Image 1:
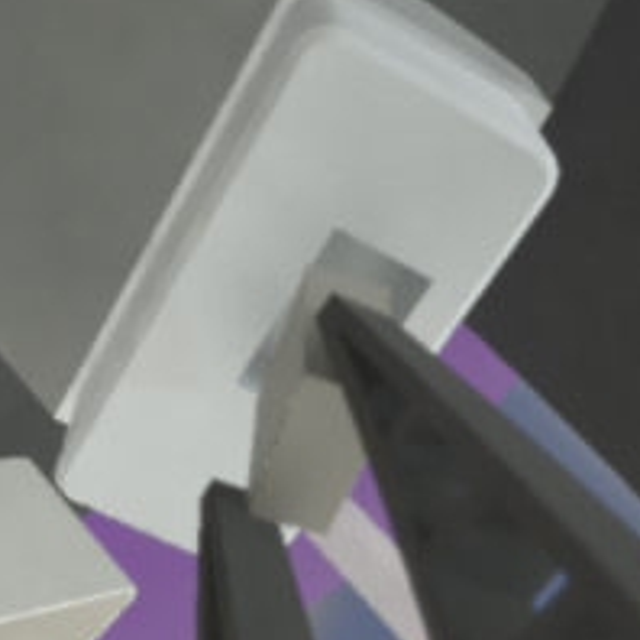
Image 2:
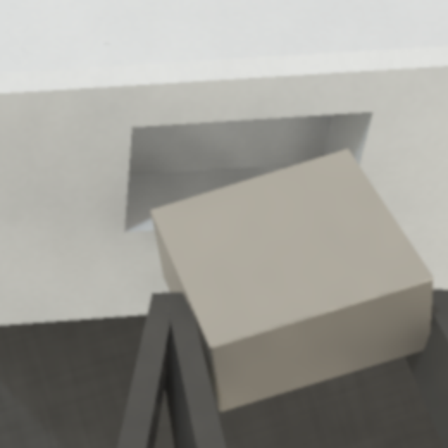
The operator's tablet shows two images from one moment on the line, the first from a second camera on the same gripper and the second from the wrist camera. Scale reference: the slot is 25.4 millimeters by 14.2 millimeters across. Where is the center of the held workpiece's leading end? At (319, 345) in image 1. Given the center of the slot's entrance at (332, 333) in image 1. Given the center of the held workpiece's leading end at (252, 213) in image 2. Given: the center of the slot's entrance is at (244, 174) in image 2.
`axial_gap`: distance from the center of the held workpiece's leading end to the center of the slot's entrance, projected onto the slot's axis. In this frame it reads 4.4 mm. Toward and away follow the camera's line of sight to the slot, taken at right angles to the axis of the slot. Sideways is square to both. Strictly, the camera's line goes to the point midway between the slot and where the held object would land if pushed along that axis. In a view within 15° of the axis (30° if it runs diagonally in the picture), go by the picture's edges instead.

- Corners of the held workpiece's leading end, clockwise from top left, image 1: (306, 263), (388, 287), (330, 419), (256, 399)
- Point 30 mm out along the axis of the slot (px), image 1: (342, 487)
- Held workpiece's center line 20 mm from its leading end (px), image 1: (316, 459)
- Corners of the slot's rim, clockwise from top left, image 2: (131, 127), (373, 111), (346, 216), (124, 232)
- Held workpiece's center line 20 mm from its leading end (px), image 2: (322, 345)
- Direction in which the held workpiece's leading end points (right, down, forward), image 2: [-0.19, -0.70, 0.68]
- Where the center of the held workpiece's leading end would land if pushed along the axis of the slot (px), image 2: (242, 188)
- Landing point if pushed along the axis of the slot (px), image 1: (318, 327)

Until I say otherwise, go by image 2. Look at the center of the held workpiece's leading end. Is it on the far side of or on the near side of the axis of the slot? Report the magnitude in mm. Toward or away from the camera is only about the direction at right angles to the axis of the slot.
Far side, 1.8 mm

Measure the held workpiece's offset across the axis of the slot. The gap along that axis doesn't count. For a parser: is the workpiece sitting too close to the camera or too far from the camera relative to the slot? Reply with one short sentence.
It is too far from the camera.

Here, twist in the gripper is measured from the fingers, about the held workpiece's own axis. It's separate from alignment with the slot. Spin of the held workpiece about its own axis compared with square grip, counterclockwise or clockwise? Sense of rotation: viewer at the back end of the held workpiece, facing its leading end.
Counterclockwise

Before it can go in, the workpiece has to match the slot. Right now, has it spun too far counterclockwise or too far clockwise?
counterclockwise

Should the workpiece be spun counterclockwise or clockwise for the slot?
Clockwise

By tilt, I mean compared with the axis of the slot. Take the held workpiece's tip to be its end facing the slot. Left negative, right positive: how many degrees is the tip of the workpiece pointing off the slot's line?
-5°

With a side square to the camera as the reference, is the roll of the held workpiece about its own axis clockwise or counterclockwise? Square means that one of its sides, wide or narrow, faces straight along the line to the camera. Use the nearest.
Clockwise

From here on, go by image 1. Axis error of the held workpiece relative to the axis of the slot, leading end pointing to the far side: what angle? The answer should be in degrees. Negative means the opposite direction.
-5

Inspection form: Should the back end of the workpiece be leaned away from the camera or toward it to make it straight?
The back end should be leaned 5° toward the camera.
